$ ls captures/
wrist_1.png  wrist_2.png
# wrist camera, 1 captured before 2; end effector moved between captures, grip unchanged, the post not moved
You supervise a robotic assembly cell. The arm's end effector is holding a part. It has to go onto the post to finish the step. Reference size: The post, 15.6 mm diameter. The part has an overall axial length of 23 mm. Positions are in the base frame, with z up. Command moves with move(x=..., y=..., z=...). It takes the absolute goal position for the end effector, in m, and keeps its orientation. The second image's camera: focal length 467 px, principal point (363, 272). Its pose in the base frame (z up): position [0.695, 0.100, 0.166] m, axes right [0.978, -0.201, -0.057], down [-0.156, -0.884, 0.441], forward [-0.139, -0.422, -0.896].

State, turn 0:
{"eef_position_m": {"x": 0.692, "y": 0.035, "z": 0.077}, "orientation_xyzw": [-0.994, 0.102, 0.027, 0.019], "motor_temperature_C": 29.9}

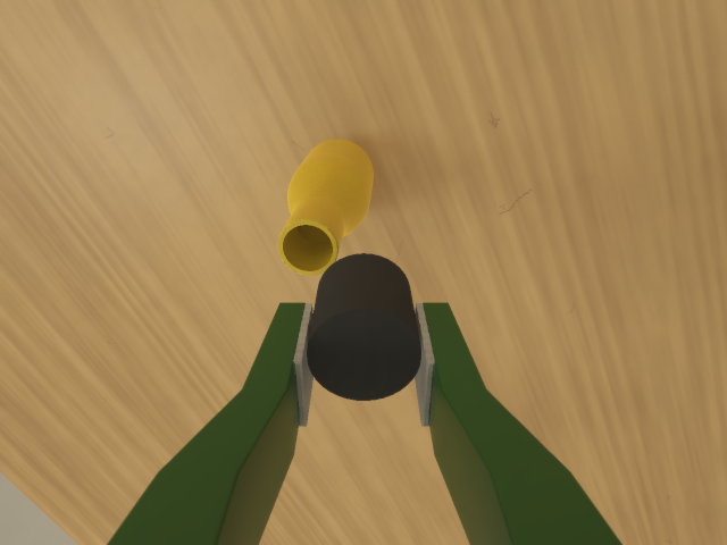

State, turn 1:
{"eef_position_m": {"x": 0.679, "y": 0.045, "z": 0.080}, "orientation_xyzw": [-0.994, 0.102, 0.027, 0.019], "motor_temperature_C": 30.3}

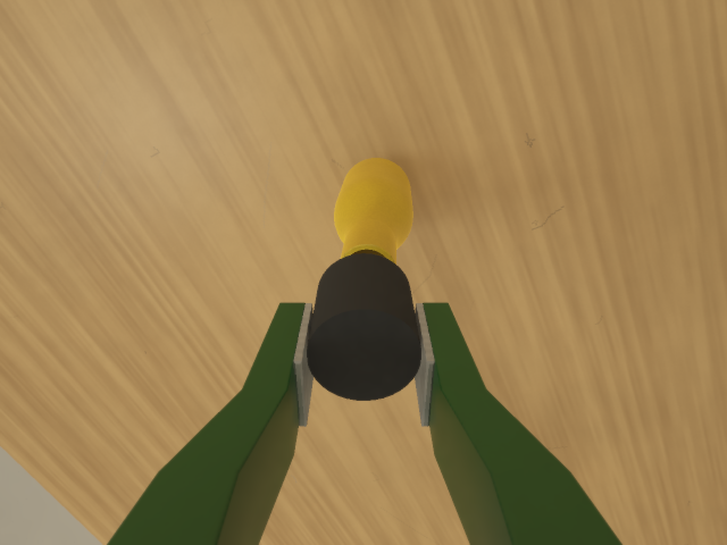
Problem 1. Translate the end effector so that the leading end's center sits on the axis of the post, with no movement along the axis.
move(x=0.679, y=0.043, z=0.080)

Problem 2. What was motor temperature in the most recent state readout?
30.3 C

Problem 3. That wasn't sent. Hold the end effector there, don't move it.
move(x=0.679, y=0.045, z=0.080)
